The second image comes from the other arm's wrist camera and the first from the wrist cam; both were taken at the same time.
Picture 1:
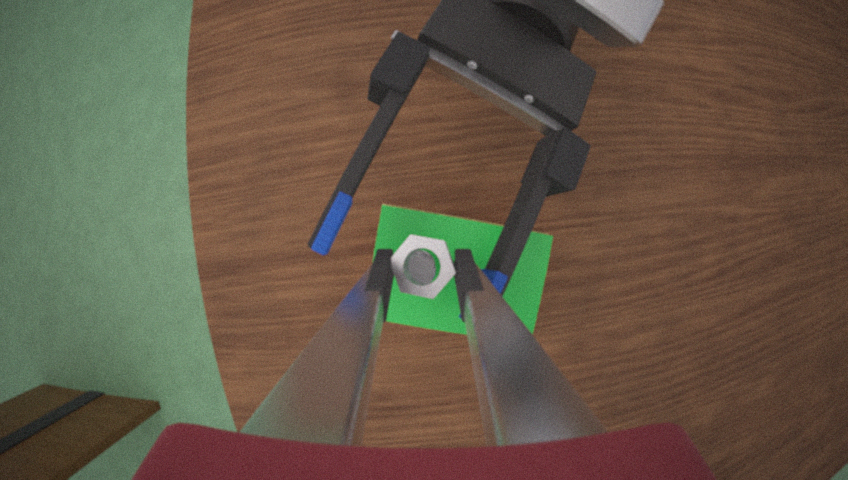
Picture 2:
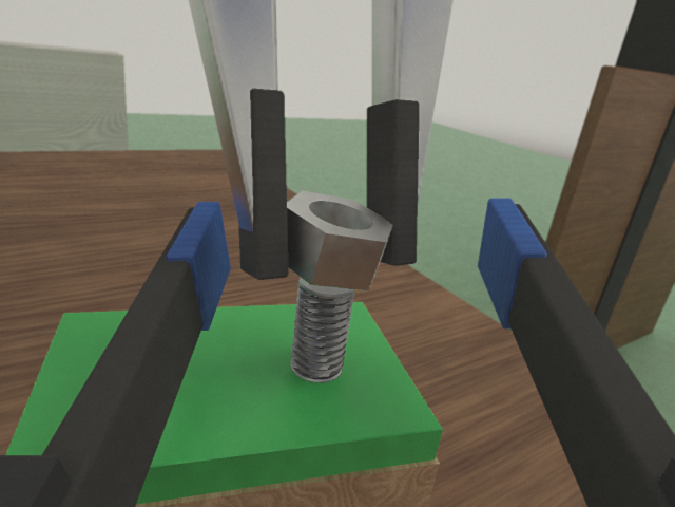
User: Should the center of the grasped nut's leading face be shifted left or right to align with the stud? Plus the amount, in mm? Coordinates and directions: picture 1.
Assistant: 3 mm left

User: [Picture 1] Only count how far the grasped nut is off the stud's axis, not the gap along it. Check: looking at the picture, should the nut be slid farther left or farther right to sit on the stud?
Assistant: Farther left

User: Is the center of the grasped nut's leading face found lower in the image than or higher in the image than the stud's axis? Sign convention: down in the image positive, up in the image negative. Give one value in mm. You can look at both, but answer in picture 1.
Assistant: -3

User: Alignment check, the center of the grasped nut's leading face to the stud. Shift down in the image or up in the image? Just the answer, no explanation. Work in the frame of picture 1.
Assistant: Down

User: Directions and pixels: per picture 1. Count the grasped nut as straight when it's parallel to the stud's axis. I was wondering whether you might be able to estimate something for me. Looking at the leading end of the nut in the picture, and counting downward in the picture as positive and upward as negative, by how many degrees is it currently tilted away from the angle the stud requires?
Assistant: +5°

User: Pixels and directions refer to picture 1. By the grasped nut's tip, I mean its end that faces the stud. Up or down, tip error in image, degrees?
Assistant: Down 5°

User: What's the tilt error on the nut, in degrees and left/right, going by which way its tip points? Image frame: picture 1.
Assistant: 8° right

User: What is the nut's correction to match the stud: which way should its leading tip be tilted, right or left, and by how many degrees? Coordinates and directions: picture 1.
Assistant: Left, 8 degrees
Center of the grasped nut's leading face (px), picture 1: (425, 265)
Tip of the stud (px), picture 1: (420, 270)
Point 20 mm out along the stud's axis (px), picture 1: (419, 276)
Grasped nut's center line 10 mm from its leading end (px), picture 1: (422, 266)
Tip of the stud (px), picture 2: (327, 281)
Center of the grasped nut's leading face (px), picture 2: (326, 262)
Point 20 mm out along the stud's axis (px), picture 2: (336, 212)
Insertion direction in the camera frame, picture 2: [-0.12, 0.91, 0.40]
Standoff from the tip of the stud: 8 mm
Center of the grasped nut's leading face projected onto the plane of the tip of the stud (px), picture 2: (323, 288)
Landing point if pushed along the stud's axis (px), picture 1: (425, 263)

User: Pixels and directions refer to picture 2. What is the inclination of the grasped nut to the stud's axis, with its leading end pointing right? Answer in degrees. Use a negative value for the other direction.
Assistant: -9

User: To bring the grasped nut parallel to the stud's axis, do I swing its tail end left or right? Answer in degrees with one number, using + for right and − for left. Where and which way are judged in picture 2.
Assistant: -9
